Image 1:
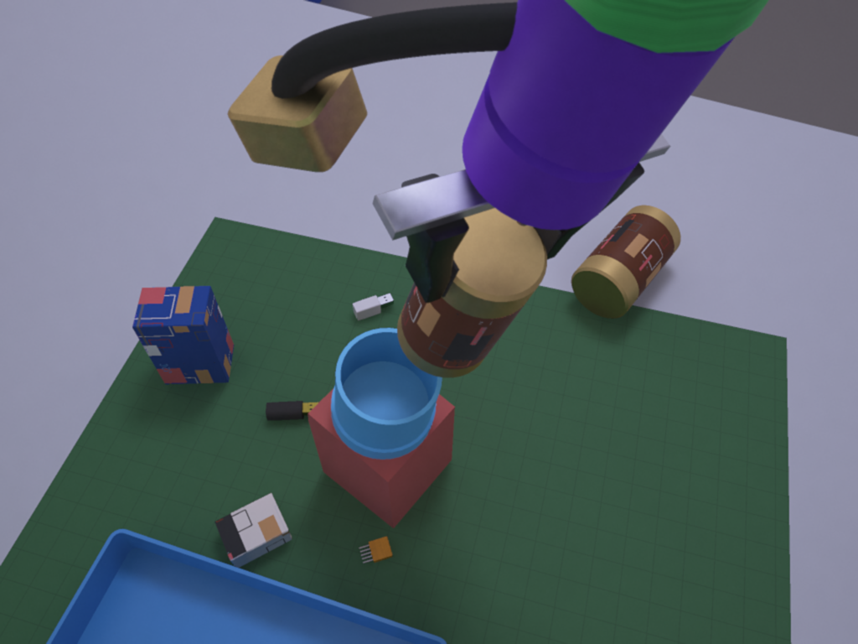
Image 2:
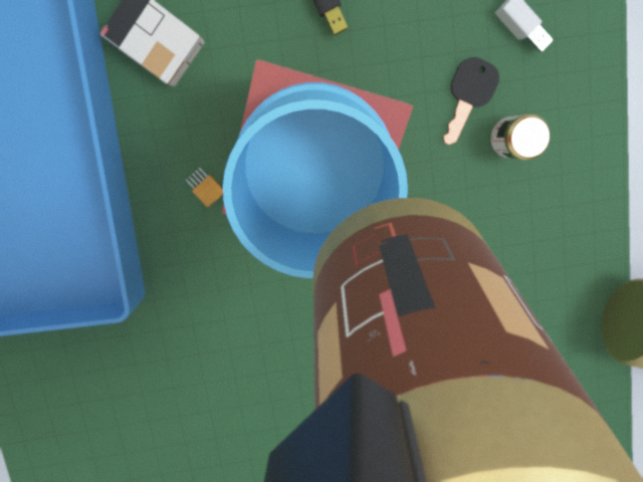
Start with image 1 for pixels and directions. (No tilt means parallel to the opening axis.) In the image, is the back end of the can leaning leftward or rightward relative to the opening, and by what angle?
Rightward, 6°
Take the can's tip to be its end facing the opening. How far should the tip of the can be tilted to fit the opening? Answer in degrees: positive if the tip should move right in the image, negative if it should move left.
+6°
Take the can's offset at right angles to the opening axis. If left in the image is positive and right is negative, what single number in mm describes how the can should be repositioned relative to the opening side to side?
+23.9 mm
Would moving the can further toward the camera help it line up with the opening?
Yes
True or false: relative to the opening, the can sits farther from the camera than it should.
True
